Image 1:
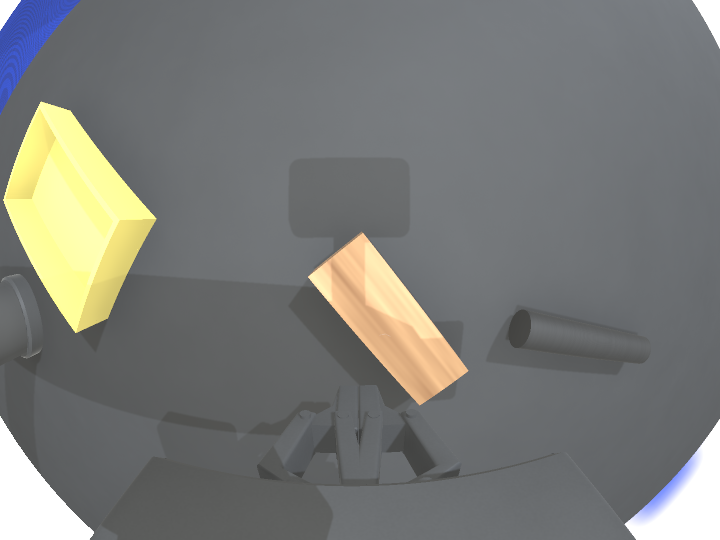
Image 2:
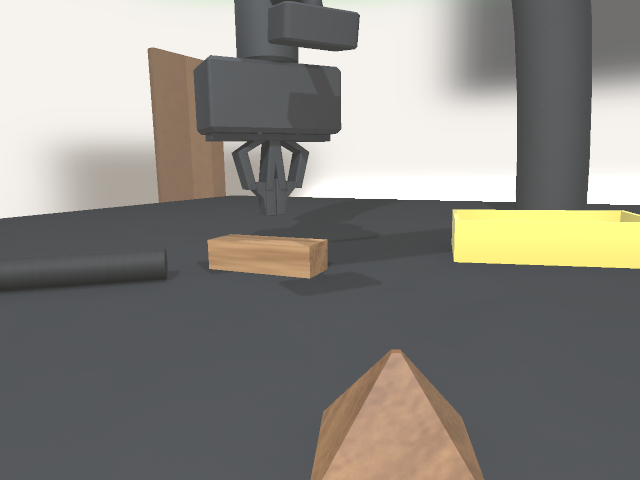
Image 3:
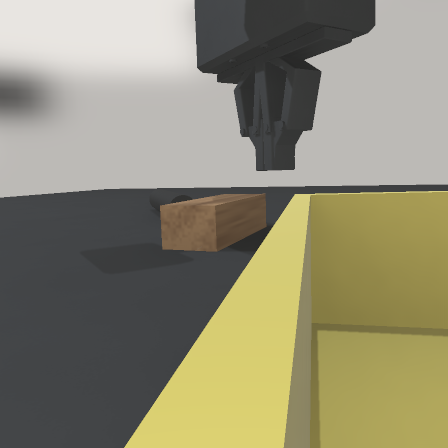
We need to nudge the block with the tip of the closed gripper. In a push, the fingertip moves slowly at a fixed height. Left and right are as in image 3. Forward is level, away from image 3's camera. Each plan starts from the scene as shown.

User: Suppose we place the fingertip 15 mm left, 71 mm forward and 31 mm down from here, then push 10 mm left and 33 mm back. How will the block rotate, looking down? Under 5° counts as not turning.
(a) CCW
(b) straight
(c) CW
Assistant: b

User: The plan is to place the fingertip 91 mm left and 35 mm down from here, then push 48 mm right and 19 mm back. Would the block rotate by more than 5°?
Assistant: Yes.

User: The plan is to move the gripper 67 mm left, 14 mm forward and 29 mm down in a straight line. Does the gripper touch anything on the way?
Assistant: Yes.

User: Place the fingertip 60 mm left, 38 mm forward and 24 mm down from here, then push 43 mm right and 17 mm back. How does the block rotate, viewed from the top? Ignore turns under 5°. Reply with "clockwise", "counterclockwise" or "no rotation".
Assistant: clockwise

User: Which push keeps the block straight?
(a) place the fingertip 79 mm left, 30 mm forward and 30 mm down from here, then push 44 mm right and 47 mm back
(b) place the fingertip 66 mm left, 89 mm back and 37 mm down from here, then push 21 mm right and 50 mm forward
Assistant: (b)

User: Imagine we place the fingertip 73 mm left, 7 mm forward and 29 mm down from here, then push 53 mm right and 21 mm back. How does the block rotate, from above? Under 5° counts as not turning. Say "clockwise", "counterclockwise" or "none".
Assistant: counterclockwise

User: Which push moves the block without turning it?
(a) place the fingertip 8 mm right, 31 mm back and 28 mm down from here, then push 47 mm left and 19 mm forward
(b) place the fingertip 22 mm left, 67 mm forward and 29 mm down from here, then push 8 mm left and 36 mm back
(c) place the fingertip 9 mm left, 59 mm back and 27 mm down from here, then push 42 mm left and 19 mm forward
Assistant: (b)
